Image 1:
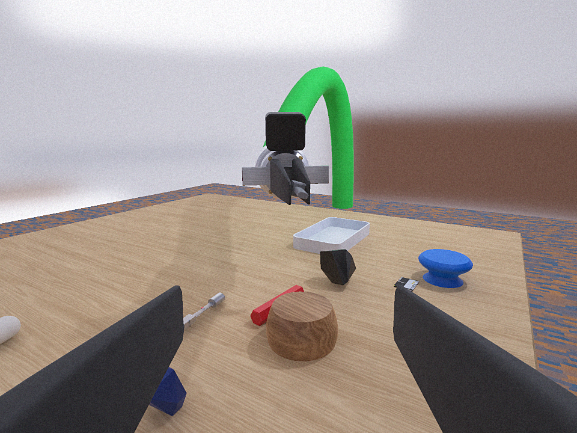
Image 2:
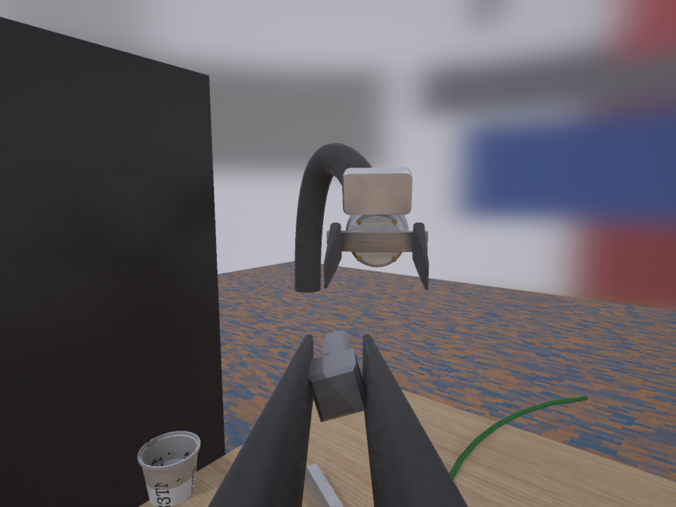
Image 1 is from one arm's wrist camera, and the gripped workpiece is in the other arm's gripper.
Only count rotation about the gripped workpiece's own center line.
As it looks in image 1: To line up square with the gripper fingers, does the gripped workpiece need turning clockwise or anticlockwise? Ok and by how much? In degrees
16 degrees anticlockwise
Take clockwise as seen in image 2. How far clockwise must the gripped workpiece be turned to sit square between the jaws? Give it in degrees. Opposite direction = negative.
16
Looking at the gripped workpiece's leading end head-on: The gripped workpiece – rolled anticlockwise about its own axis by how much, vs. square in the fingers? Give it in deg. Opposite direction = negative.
-16
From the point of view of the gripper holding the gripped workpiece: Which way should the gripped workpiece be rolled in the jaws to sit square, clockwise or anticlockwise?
clockwise
